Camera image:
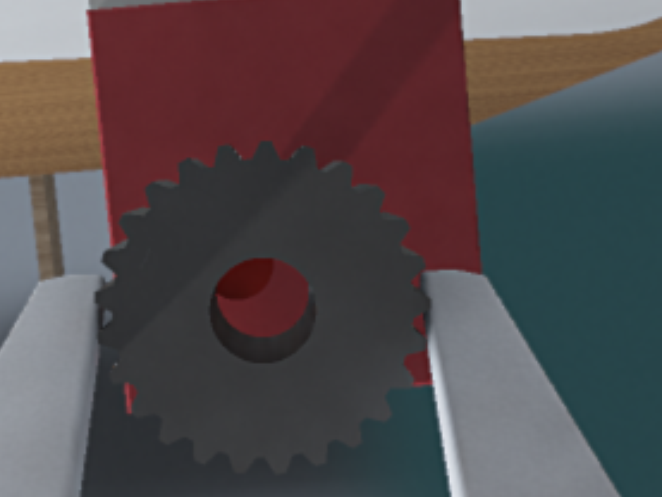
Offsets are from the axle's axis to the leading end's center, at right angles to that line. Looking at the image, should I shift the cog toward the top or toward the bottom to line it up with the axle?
Shift it toward the top of the image.

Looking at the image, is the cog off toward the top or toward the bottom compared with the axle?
It's off toward the bottom of the image.

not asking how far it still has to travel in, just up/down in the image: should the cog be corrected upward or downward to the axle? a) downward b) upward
b

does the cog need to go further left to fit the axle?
yes

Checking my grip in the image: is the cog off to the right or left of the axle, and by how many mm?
Right, 3.6 mm

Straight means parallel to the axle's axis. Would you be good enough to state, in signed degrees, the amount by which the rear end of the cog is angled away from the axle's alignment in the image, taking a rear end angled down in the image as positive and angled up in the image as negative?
+3°

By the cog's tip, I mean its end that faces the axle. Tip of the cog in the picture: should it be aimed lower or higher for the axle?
lower

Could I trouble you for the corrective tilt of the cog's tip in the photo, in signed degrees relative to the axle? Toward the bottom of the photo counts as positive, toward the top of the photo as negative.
+3°
